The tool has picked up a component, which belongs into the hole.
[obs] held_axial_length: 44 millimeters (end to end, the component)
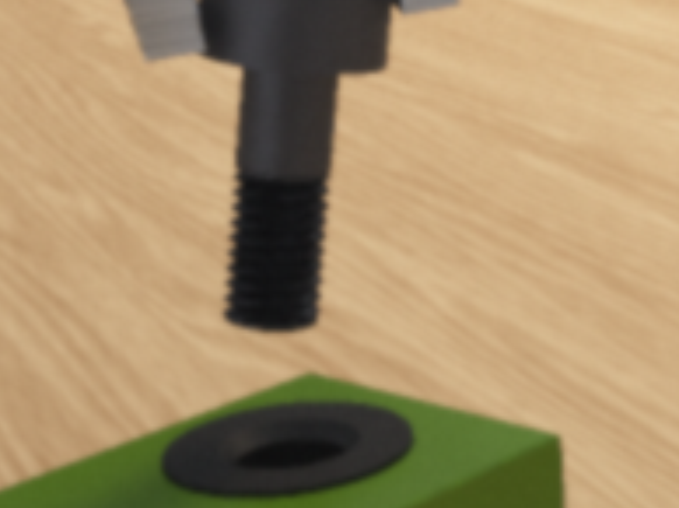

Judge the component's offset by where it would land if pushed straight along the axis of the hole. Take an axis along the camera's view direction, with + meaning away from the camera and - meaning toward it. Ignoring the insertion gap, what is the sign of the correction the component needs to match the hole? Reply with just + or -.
-

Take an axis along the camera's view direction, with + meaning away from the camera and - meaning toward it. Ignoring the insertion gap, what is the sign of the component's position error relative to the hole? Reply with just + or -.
+

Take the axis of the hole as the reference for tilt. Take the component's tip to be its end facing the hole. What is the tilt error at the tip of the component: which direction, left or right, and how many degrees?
Left, 8.9°

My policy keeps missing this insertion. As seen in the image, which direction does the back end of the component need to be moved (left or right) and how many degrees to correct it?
Left, 8.9 degrees

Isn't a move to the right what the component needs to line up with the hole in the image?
Yes
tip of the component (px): (270, 320)
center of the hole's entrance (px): (288, 443)
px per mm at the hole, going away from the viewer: 2.9
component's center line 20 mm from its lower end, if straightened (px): (257, 165)
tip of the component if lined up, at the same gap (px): (279, 339)
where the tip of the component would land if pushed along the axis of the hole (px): (279, 422)
